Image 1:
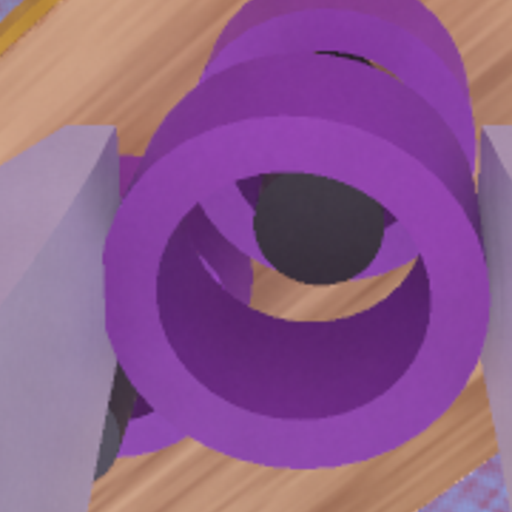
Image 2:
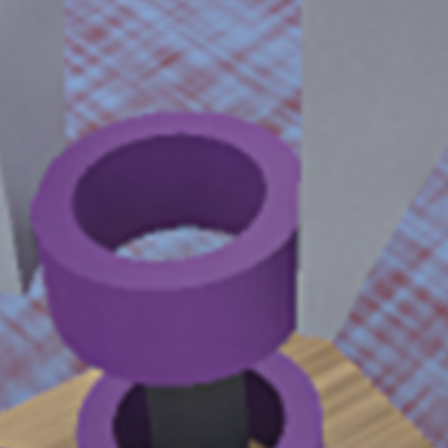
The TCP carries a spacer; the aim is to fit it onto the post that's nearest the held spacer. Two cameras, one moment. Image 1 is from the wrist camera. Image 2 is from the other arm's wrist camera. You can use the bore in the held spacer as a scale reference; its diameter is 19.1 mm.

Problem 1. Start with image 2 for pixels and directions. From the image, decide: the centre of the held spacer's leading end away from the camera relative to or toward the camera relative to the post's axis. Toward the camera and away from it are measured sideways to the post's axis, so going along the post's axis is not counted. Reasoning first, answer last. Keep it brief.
Image 2: leading end at (180, 290), post at (186, 317)
Image 1: leading end at (305, 213), post at (318, 226)
Let g be the gap along the axis, d the offset away from image 2's camera, and s the offset to the right in image 2
s ≈ -0.3 mm
In image 2 it looks 2.8 mm out along the axis: 0.73 g + 0.69 d = 2.8
In image 1 it looks -0.8 mm out along the axis: 0.46 g - 0.82 d - 0.35 s = -0.8
Solving: g = 1.8 mm, d = 2.1 mm
Answer: away

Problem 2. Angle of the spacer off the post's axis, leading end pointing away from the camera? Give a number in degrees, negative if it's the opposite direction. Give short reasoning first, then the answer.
If it were straight, the spacer would be seen about 48° from end-on
It's seen about 47° from end-on
Its rear end leans 48 - 47 = 1° toward the camera, so its leading end points away from the camera
Answer: 1
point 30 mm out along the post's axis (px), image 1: (286, 469)
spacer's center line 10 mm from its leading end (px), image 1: (295, 278)
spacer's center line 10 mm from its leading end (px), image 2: (171, 215)
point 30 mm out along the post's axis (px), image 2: (158, 73)
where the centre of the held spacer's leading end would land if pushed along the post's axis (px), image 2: (181, 303)
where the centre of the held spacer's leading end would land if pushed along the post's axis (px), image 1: (307, 203)
